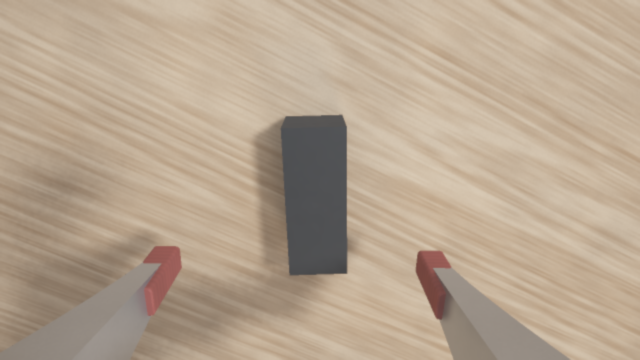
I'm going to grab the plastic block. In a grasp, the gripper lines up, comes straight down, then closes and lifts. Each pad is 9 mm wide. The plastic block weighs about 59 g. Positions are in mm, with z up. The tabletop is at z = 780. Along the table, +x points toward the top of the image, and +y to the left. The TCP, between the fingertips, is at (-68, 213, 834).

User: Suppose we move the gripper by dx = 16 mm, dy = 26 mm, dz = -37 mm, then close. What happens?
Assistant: It's held firmly, and lifts cleanly.

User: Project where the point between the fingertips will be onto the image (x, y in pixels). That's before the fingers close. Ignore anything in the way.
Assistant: (250, 193)

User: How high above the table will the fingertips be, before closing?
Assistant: 17 mm
